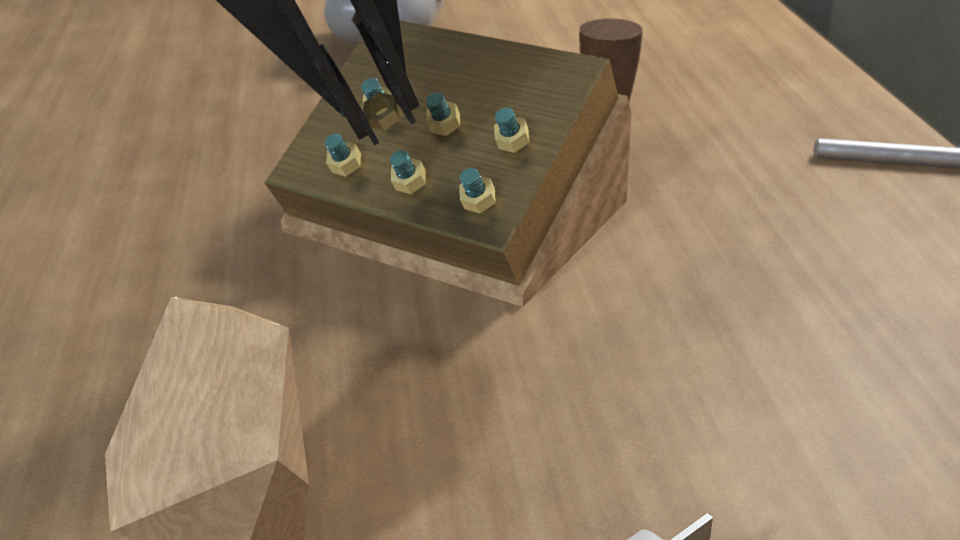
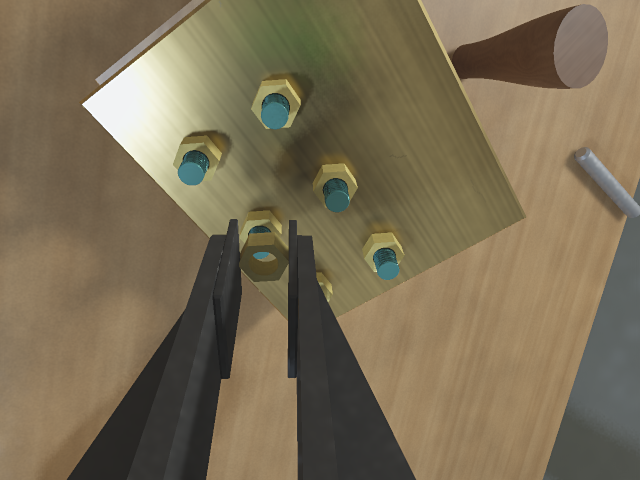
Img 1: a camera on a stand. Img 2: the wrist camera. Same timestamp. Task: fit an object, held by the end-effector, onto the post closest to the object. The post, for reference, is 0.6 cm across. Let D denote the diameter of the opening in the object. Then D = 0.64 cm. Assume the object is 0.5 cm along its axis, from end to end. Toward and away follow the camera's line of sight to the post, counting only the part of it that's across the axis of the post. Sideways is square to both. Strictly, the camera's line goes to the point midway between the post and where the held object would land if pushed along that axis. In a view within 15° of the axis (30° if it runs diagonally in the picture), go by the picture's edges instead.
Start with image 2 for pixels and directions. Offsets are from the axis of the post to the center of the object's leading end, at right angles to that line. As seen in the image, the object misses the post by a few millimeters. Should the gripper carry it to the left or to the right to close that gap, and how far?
To the left, 1.6 mm

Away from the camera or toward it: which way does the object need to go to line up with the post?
away

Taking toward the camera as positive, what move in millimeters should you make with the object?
-7.2 mm

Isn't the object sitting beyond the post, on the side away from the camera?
No
